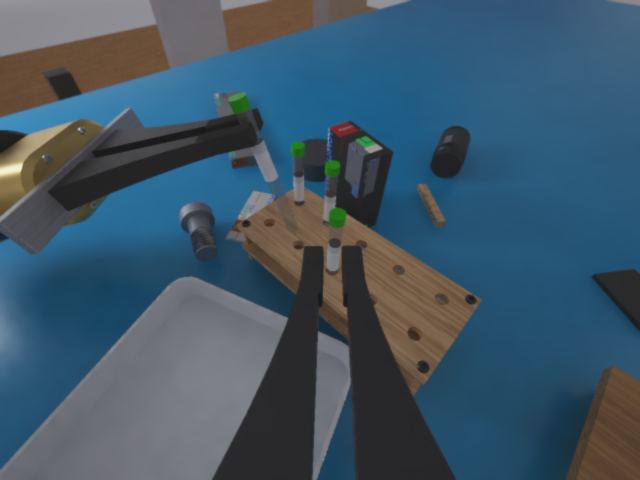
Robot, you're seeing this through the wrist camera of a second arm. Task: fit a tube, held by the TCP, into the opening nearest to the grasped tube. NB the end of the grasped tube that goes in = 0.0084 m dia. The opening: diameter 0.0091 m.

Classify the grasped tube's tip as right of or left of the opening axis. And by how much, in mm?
2 mm left
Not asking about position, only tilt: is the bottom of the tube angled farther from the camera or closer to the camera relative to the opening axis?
Closer
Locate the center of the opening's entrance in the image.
(298, 245)
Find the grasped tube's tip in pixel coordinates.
(295, 233)
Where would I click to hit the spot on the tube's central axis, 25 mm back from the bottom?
(284, 208)
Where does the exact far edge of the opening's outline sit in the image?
(298, 240)
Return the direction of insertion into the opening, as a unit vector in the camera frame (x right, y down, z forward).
[-0.01, 0.66, 0.75]
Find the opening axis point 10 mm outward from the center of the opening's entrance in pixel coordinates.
(298, 236)
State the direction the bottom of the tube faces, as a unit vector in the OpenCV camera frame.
[0.26, 0.69, 0.67]
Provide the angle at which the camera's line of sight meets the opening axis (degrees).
40.3
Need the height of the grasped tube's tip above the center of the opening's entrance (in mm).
12
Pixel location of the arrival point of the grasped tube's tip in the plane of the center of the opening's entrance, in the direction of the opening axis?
(295, 243)
